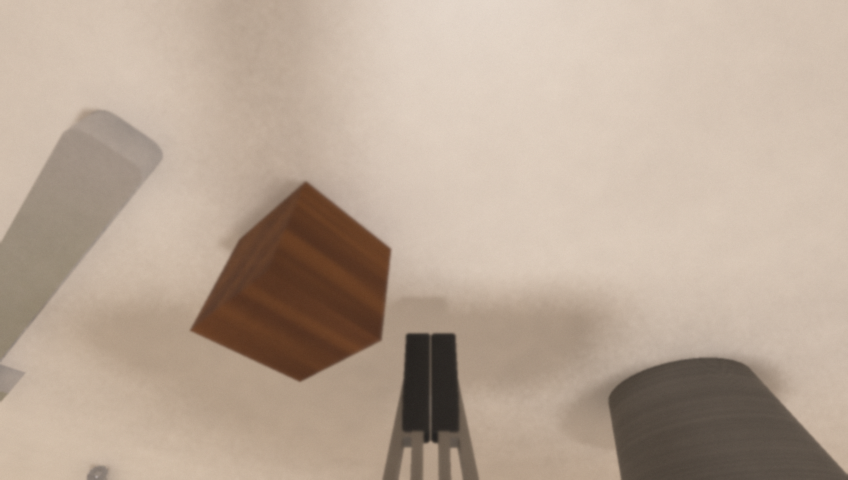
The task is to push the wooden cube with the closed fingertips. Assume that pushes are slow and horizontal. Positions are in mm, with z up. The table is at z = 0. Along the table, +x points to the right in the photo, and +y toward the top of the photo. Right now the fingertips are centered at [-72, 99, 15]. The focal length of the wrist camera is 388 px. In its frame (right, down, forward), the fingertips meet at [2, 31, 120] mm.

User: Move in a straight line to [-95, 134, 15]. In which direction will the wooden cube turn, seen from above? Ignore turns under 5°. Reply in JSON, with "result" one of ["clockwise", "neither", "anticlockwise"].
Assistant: {"result": "anticlockwise"}

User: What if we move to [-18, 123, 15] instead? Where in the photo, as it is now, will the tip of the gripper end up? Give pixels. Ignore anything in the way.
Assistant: [633, 289]

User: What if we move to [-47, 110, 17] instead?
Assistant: [516, 321]

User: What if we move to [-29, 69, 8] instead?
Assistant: [544, 370]

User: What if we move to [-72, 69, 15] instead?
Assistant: [429, 385]

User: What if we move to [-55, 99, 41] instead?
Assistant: [496, 427]
